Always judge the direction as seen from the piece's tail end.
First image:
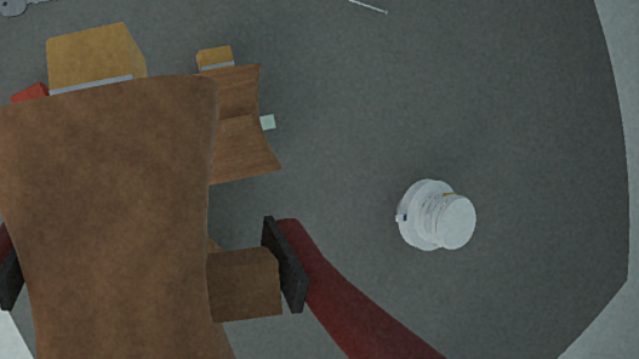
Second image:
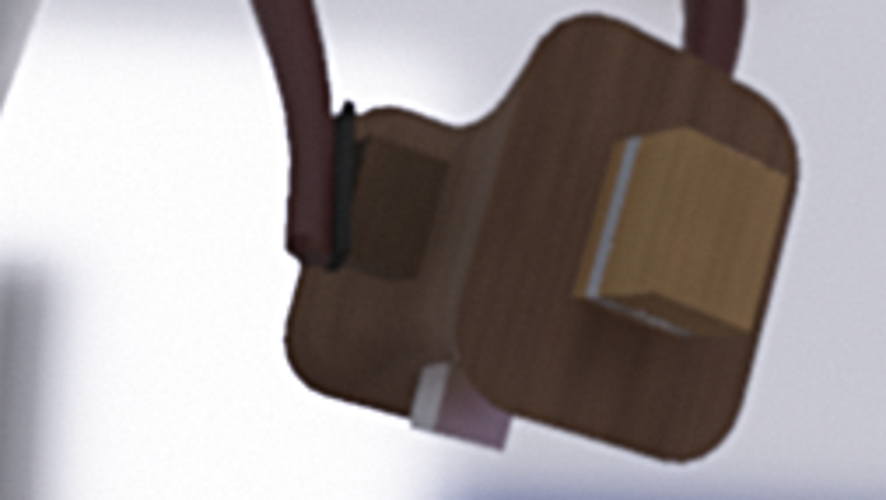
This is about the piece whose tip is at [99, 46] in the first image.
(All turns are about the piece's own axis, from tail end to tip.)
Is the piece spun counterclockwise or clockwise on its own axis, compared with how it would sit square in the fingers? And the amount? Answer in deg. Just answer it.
Counterclockwise, 9°
